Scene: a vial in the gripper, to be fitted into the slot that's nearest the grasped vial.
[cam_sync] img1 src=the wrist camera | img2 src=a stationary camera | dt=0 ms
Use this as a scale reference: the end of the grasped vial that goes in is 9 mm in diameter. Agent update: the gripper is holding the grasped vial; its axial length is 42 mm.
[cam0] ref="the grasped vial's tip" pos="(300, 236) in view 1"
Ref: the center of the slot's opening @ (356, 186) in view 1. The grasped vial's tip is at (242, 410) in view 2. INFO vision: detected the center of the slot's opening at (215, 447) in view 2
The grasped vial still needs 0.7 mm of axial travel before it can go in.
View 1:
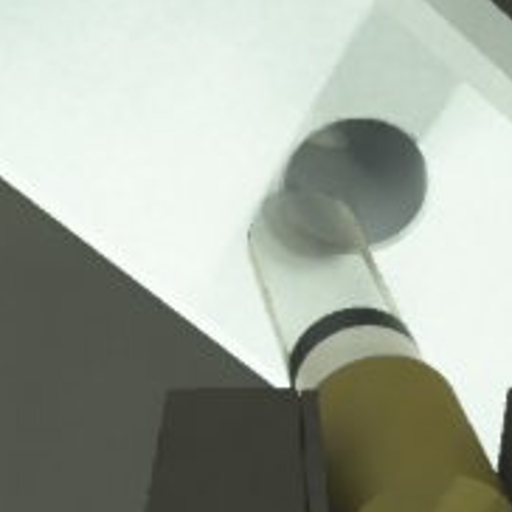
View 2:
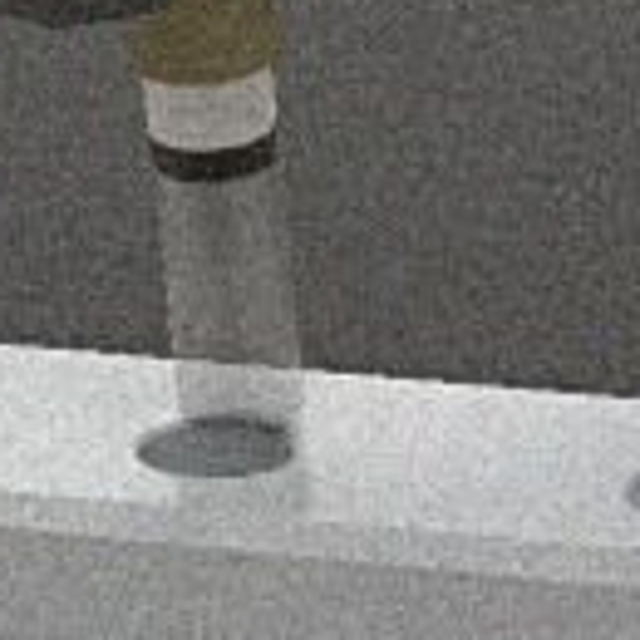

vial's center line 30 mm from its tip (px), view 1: (383, 440)
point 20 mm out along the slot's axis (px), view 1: (380, 323)

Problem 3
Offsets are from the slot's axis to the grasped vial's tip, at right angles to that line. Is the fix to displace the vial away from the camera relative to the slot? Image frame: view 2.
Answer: No

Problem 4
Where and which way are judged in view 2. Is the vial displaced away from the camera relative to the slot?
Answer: Yes

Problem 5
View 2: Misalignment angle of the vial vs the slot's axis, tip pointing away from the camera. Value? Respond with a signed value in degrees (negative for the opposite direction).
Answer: 6.5

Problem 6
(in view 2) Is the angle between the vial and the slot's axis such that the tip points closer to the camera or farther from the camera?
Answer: farther
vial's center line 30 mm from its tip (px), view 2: (202, 35)
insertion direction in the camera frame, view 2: [0.05, 0.96, 0.28]
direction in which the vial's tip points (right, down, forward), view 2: [0.15, 0.92, 0.37]

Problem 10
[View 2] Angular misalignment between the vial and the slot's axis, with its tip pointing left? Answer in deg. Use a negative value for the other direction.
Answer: -4.6

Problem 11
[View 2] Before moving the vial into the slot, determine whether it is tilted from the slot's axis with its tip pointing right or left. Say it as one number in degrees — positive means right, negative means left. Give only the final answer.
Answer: 4.6
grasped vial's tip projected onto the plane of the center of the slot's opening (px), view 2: (242, 420)
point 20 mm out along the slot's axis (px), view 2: (211, 184)
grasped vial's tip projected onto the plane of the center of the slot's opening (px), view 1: (299, 232)

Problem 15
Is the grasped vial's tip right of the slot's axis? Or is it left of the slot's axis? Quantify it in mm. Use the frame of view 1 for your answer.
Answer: left, 4.9 mm

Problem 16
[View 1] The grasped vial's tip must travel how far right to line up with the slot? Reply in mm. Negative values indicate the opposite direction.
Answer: 4.9

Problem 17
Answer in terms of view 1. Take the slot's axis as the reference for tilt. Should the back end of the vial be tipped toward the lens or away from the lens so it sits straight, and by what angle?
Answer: Away from the lens, 2.5°

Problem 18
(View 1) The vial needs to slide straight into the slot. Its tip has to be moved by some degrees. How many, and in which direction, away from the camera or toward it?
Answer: 2.5 degrees, toward the camera.
